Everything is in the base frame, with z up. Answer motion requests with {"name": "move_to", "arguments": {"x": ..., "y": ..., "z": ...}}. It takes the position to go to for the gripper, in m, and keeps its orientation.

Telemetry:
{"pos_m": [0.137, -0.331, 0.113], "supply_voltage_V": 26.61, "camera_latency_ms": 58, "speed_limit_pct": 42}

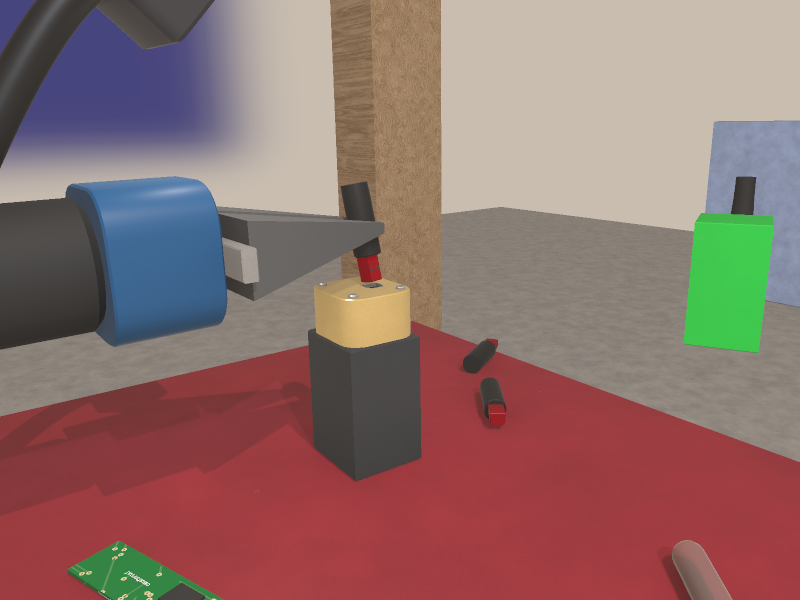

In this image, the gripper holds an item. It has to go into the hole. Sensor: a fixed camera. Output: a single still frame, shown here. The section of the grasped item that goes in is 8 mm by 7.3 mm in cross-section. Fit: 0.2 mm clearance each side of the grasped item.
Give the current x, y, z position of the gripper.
[0.137, -0.331, 0.113]
